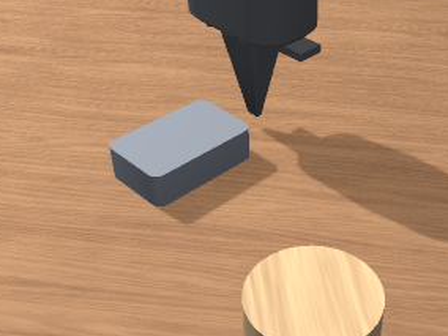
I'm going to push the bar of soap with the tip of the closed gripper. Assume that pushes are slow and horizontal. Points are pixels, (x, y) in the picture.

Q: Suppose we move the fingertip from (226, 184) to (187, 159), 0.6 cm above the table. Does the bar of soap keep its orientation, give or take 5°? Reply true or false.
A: true
